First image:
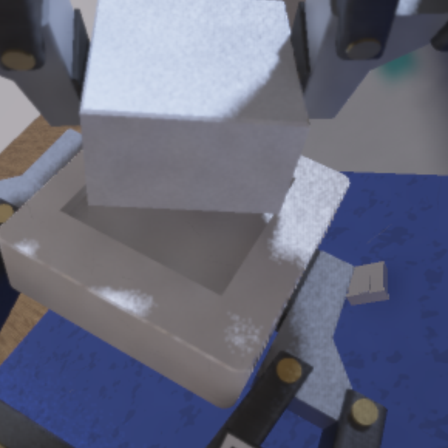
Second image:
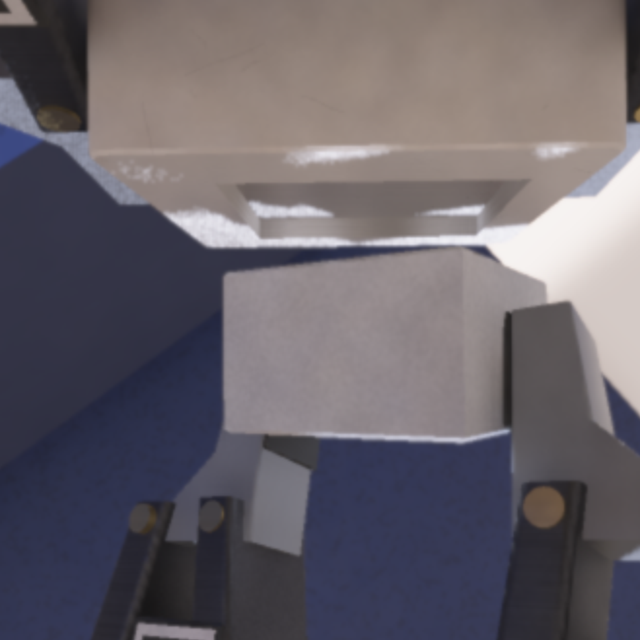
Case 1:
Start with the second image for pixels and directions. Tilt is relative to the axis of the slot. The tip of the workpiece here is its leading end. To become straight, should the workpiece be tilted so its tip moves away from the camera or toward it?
It should be tilted so its tip moves toward the camera.
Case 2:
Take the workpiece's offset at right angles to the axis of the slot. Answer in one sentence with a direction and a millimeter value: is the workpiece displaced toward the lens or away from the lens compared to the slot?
It is displaced 5 mm away from the lens.
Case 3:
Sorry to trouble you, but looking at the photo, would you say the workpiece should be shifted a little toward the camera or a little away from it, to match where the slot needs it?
toward
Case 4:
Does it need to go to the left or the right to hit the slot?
left
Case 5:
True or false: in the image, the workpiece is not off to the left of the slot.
True
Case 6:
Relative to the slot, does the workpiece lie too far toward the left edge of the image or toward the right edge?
It lies too far toward the right edge.
